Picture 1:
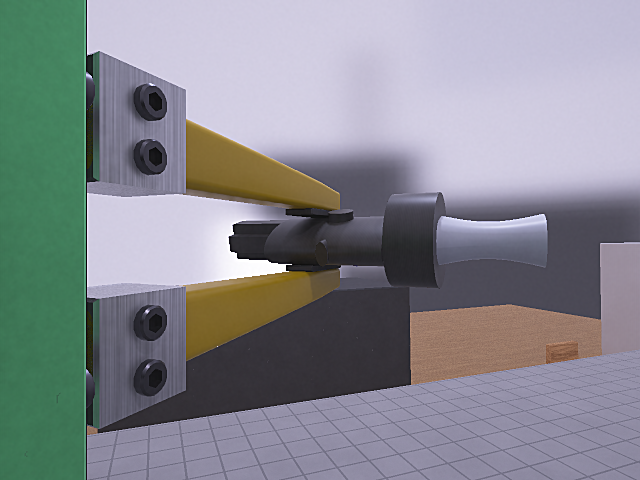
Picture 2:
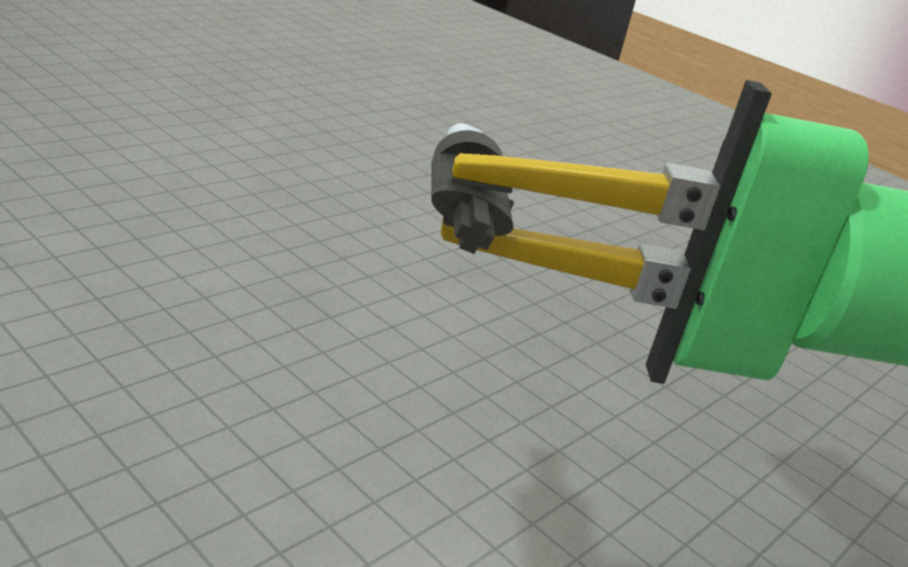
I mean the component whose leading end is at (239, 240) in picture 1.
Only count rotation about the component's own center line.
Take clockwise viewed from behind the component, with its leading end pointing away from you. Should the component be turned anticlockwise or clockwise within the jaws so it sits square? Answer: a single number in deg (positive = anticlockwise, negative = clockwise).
-14
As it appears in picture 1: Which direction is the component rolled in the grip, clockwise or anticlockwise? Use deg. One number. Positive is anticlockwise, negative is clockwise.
14
